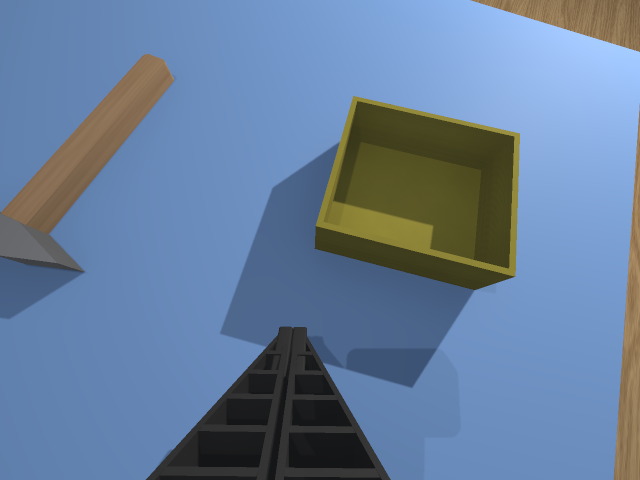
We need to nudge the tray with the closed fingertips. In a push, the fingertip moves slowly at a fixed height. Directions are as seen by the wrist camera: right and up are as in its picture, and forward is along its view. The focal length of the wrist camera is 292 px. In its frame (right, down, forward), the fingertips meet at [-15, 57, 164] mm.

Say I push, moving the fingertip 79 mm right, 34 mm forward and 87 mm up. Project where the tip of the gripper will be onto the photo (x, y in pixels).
[414, 195]

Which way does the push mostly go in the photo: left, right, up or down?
up

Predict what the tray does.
It slides along with almost no turn.
